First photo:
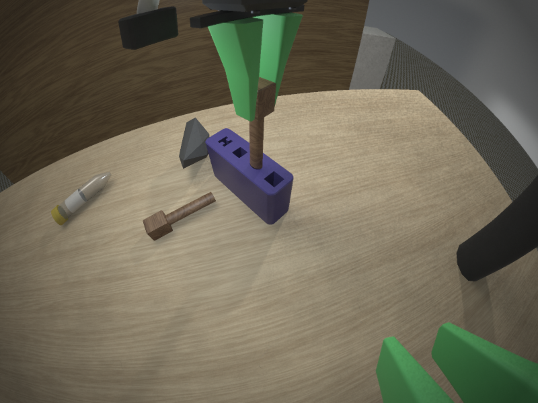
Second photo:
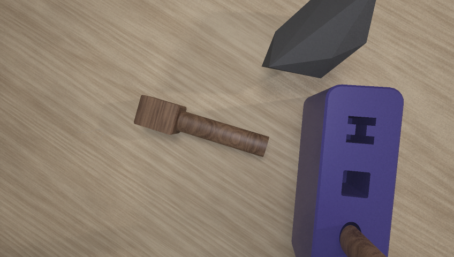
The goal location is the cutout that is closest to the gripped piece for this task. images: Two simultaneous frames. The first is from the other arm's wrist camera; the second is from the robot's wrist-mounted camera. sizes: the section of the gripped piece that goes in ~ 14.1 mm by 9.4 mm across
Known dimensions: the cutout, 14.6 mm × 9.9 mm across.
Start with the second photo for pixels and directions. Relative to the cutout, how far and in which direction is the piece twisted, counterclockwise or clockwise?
It's twisted 6° counterclockwise.
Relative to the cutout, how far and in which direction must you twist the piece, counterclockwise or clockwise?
Twist it 6° clockwise.
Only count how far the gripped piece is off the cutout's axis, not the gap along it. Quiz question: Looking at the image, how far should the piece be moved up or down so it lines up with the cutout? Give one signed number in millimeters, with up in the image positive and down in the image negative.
+0.7 mm
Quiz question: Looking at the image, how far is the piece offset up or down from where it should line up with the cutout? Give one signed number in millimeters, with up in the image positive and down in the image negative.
-0.7 mm
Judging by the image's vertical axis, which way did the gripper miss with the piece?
Down
